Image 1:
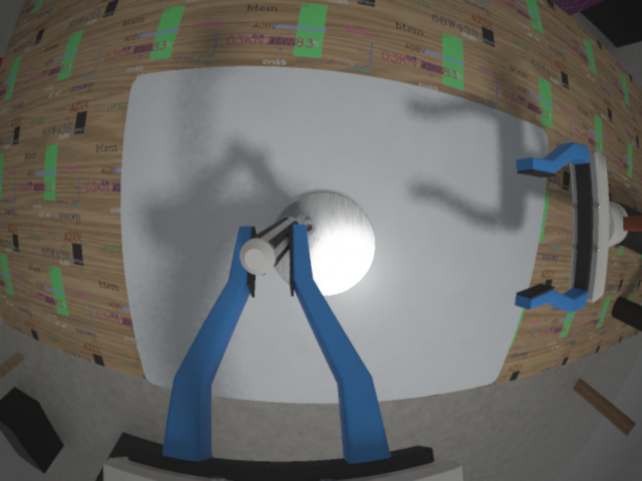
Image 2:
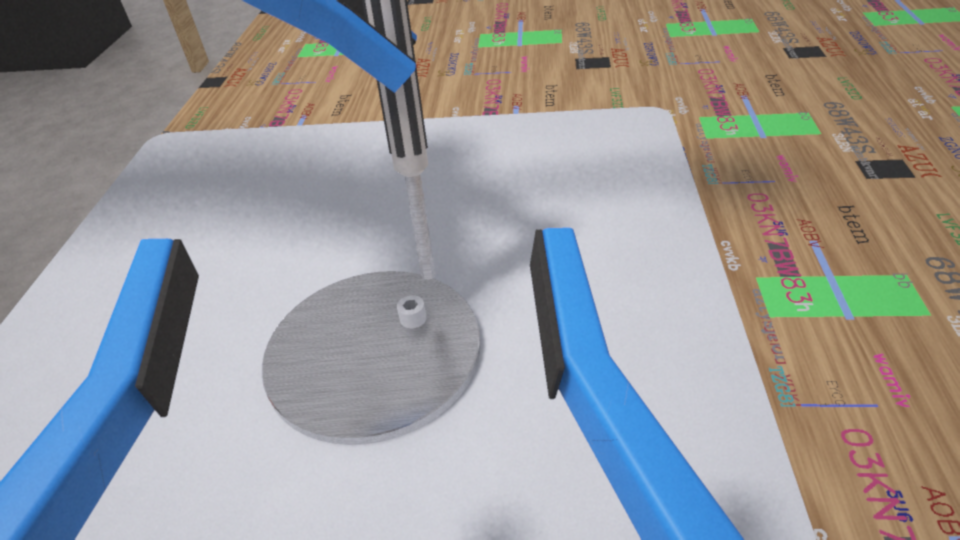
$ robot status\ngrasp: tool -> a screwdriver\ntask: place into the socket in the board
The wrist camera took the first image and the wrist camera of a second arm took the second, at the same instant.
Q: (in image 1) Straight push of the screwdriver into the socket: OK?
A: Not yet. Tilt the screwdriver's rear end 8.4° to the right, pivoting on its tip. Shift the screwdriver 6 mm to the right and 10 mm toward the bottom of the picture. Then slide it straight in.
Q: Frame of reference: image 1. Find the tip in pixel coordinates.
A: (301, 218)
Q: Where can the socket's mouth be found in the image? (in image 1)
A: (308, 227)
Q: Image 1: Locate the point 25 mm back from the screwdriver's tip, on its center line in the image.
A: (297, 222)
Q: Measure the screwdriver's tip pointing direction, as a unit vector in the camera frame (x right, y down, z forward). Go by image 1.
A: [0.07, -0.20, 0.98]
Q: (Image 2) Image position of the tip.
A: (428, 276)
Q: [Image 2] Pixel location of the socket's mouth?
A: (410, 304)
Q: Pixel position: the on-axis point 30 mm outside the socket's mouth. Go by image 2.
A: (399, 255)
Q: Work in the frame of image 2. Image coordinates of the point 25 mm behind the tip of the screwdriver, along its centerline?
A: (421, 228)
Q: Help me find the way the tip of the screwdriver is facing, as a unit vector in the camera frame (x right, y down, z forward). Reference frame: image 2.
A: [0.09, 0.83, 0.55]
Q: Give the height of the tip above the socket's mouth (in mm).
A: 11 mm
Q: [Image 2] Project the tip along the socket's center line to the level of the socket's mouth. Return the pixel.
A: (431, 293)
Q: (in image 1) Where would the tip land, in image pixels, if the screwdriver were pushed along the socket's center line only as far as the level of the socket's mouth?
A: (301, 216)
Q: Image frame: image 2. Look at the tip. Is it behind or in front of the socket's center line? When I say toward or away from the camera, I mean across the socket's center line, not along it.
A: Behind
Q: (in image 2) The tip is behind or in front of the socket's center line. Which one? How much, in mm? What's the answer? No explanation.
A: Behind, 4 mm
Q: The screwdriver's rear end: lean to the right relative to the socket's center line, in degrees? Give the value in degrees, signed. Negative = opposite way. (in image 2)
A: 1.5
